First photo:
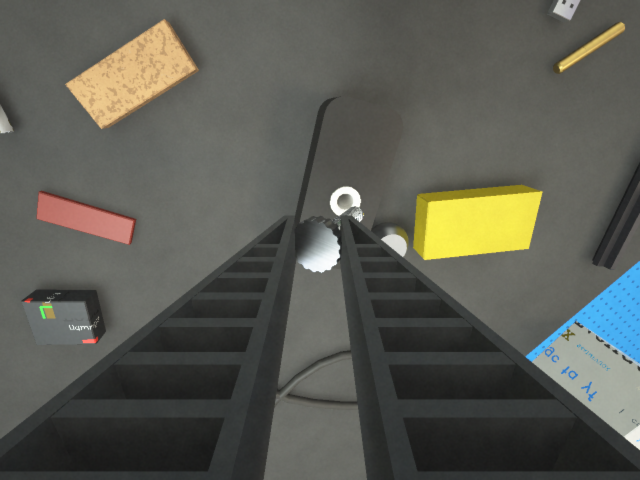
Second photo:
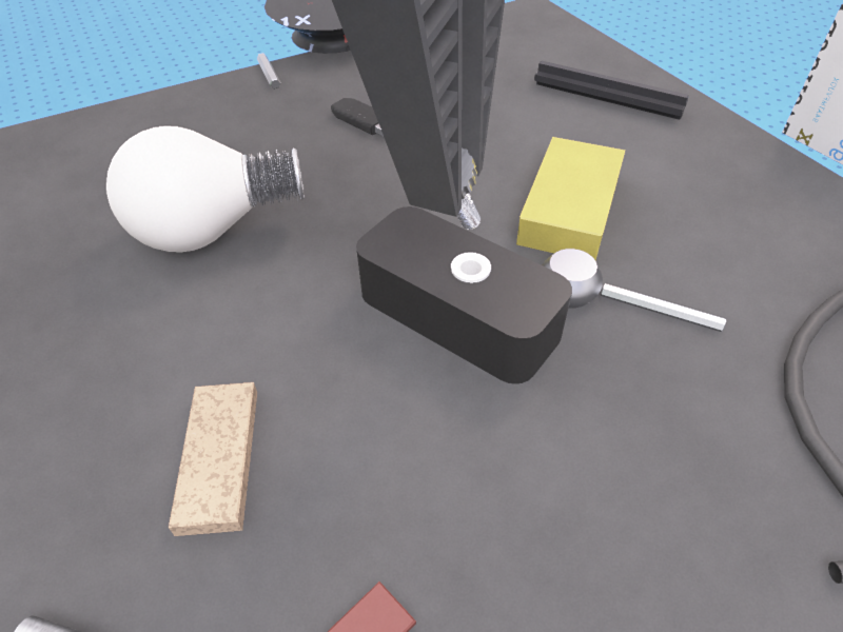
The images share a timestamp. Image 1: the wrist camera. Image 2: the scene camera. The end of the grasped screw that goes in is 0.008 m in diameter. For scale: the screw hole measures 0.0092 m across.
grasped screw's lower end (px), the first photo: (355, 214)
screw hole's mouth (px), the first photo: (345, 202)
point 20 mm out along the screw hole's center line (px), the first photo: (353, 214)
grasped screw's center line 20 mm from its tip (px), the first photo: (340, 226)
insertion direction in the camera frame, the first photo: [-0.12, -0.40, 0.91]
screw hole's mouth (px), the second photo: (471, 266)
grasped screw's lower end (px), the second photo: (470, 220)
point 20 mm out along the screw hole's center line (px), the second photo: (473, 229)
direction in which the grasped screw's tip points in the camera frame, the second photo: [0.26, 0.22, 0.94]
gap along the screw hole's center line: 24.0 mm
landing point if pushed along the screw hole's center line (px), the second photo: (468, 265)
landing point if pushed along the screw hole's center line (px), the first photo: (345, 199)

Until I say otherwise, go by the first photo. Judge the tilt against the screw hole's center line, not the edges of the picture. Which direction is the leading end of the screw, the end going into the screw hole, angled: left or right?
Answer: right

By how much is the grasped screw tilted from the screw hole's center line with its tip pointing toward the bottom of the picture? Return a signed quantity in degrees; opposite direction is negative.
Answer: 3

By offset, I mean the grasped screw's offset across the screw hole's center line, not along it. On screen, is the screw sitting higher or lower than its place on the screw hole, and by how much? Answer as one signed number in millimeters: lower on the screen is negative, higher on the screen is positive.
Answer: +1.3 mm

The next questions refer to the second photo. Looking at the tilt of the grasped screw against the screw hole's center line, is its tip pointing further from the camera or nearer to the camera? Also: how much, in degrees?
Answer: 29° further

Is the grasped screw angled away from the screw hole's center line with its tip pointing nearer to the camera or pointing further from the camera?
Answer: further

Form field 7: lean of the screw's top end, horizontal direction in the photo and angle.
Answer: Left, 12°

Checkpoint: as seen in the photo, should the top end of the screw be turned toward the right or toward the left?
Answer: right
